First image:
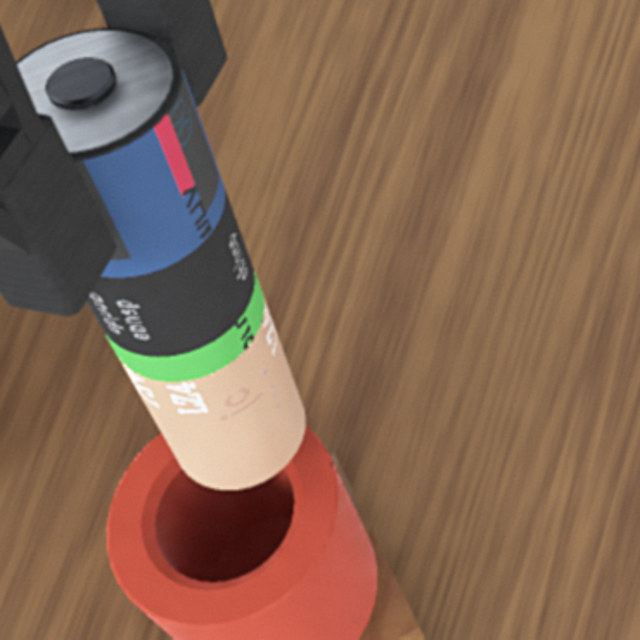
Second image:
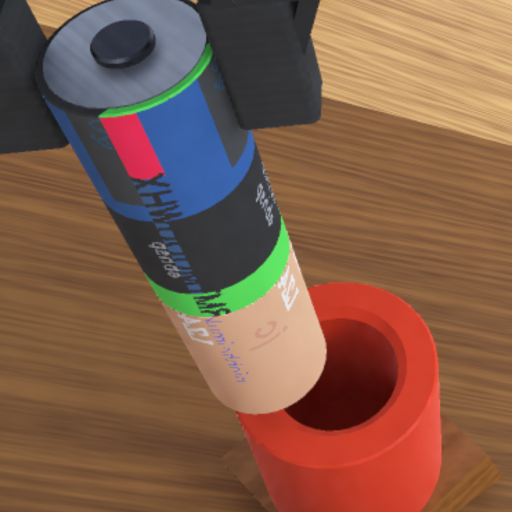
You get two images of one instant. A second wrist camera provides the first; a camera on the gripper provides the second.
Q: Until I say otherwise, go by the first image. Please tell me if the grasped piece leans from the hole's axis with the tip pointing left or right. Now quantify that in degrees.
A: left, 2°
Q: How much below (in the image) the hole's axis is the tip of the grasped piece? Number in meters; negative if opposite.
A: -0.0096
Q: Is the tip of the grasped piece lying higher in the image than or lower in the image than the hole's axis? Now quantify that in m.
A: higher, 0.0096 m
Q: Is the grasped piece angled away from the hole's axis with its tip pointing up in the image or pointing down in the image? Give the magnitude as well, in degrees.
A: down, 4°
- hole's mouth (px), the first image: (222, 508)
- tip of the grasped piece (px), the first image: (240, 430)
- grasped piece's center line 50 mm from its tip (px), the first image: (132, 194)
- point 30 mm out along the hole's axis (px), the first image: (150, 410)
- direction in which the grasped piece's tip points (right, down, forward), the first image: [0.05, 0.64, 0.77]
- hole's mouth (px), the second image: (335, 368)
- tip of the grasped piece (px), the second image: (267, 359)
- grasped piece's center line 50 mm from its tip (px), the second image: (169, 145)
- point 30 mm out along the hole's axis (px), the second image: (312, 260)
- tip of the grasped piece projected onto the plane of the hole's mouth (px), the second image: (271, 372)
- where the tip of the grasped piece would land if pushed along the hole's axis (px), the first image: (248, 442)
